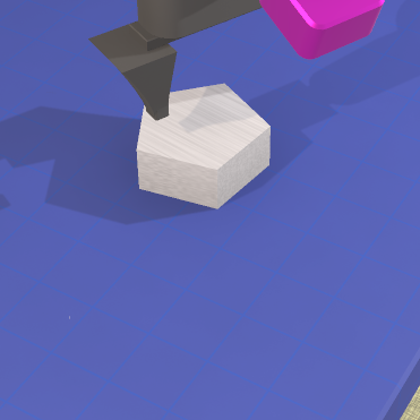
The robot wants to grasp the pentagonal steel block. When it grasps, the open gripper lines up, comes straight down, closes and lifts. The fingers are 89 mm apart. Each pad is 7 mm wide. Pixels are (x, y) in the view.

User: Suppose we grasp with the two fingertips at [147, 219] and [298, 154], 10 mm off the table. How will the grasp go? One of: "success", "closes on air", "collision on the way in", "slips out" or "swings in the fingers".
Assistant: slips out
